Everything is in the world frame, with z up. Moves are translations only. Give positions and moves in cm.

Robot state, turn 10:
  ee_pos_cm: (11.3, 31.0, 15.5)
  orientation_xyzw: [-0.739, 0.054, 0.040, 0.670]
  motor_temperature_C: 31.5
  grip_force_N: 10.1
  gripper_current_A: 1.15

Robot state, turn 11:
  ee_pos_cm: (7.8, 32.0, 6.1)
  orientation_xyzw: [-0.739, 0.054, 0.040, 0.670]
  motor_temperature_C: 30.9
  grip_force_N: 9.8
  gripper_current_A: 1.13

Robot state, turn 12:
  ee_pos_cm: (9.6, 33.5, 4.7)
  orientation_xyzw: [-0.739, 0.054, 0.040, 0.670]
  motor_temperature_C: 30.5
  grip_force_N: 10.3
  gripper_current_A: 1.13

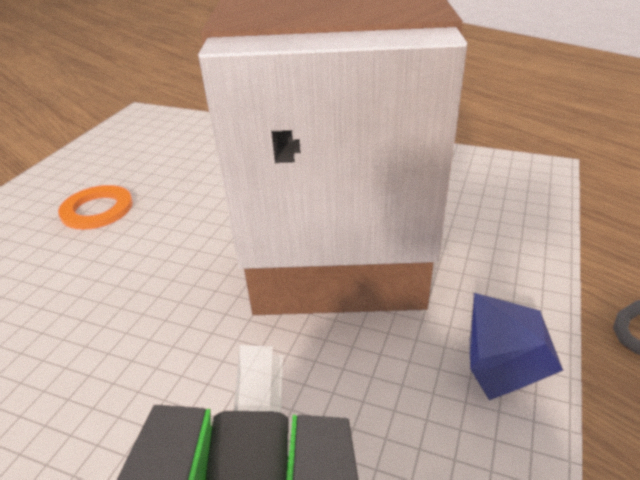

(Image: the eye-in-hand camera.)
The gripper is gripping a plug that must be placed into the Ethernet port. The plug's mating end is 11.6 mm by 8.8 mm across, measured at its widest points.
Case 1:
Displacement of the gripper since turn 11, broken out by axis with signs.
(1.8, 1.5, -1.4)
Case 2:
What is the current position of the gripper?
(9.6, 33.5, 4.7)
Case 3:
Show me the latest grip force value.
10.3 N
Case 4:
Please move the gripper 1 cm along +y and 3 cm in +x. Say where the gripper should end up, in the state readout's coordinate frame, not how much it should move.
(12.6, 34.5, 4.7)
